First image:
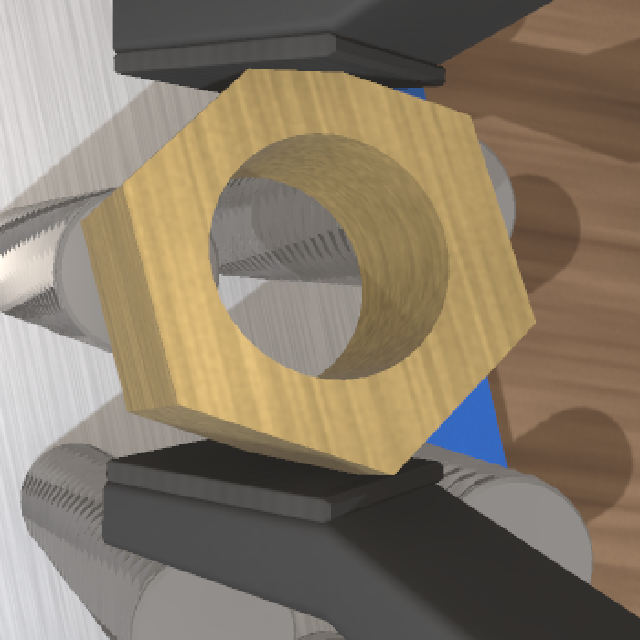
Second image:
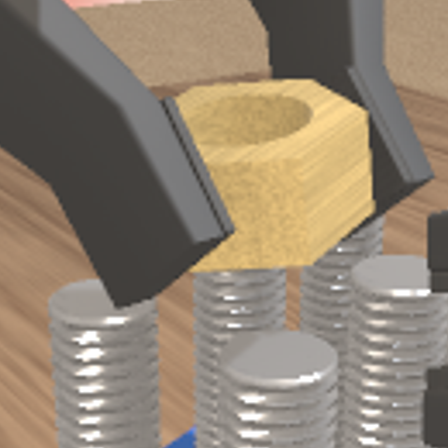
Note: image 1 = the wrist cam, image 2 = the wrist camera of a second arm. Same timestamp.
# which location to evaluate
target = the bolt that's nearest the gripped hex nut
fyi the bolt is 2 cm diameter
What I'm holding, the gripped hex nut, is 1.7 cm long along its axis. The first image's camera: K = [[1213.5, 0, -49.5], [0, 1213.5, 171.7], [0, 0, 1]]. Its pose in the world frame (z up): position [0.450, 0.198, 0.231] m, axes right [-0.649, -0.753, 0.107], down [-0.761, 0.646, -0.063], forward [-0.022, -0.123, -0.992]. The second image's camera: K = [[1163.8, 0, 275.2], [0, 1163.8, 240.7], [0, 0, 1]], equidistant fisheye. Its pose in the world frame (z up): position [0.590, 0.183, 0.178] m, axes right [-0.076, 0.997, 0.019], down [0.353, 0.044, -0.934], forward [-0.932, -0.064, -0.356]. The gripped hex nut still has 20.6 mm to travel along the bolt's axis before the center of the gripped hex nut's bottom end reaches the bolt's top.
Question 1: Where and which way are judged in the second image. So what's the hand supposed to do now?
Tilt the gripped hex nut's back end 7 degrees right and 7 degrees away from the camera, pivoting on its leading end. Move the gripped hex nut 4.0 mm right and 5.1 mm towards the camera. Then guide it straight on.
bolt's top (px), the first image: (139, 270)
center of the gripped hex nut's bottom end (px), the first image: (259, 282)
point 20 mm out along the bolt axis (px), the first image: (193, 274)
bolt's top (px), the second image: (278, 353)
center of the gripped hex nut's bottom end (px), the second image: (255, 220)
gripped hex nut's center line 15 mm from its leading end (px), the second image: (244, 131)
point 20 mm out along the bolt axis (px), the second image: (280, 235)
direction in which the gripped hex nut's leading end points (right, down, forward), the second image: [0.10, 0.88, 0.46]
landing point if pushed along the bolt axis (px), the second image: (253, 339)
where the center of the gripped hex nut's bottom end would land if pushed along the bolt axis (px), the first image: (194, 277)
